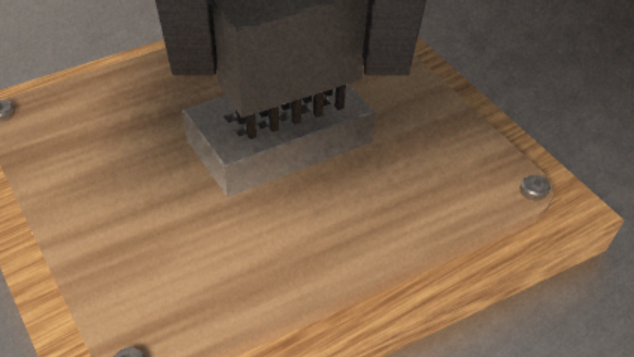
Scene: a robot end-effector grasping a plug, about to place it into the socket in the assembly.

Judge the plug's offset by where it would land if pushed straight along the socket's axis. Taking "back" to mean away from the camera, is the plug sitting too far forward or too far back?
too far forward
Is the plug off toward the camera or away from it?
toward
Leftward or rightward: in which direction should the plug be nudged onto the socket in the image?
Leftward
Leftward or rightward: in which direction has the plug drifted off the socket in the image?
Rightward
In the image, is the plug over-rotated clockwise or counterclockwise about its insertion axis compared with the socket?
clockwise
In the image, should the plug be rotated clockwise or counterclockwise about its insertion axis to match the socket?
counterclockwise
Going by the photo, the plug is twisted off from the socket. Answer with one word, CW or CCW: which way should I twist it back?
CCW
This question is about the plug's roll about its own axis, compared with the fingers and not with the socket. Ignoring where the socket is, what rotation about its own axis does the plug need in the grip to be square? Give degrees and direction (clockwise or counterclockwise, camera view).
27° clockwise
